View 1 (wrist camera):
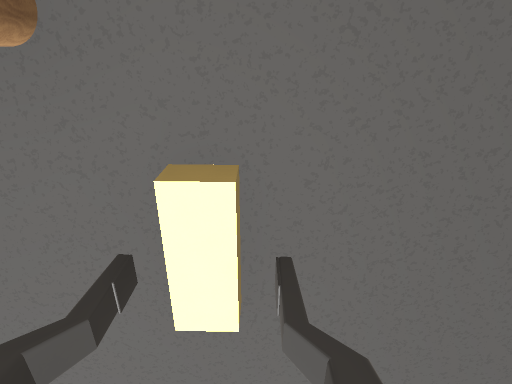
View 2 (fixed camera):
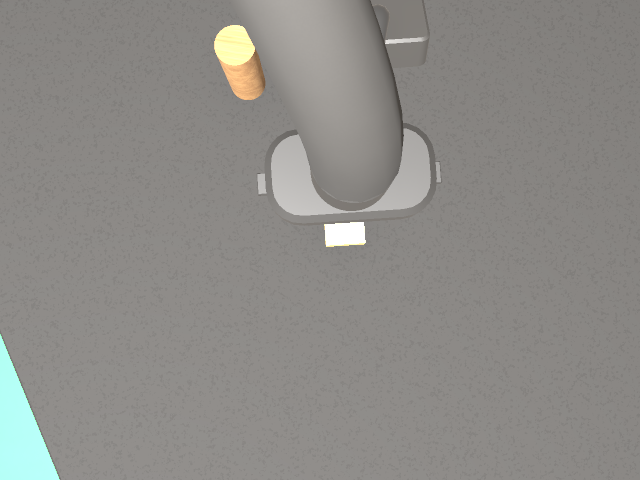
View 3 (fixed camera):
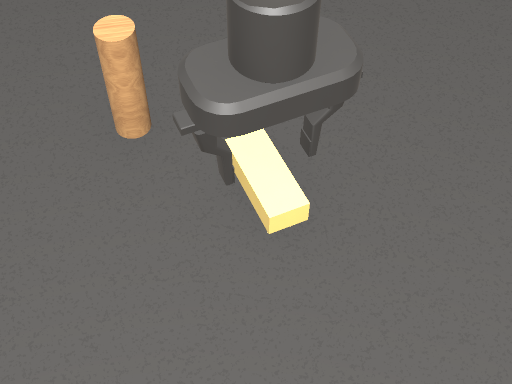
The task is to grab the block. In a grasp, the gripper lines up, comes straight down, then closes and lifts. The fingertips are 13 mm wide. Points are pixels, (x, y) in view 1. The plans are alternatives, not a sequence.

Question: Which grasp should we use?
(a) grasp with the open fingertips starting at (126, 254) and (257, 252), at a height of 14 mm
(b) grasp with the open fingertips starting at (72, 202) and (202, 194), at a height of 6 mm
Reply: (a)
